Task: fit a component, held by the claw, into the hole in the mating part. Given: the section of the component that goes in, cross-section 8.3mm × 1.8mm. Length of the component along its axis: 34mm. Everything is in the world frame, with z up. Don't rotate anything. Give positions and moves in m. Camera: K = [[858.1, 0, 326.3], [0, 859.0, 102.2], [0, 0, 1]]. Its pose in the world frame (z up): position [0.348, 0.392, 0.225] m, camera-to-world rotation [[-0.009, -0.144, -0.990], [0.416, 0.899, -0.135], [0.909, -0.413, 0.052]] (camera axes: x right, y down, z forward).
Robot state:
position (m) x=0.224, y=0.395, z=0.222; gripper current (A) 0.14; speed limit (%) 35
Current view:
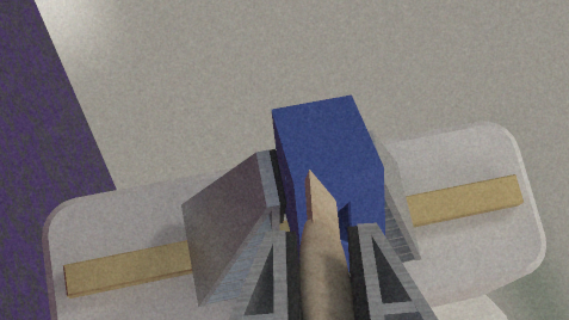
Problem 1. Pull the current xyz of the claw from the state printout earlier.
x=0.224, y=0.395, z=0.222
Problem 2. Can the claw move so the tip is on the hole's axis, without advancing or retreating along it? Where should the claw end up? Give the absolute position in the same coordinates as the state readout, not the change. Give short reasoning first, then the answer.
Now at x=0.224, y=0.395, z=0.222
Move by x=-0.015, y=0.015, z=0.000
x: 0.224 - 0.015 = 0.209
y: 0.395 + 0.015 = 0.410
z: 0.222 + 0.000 = 0.222
Final answer: x=0.209, y=0.410, z=0.222
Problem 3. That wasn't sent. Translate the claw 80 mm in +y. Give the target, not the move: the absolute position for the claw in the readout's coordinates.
x=0.224, y=0.475, z=0.222
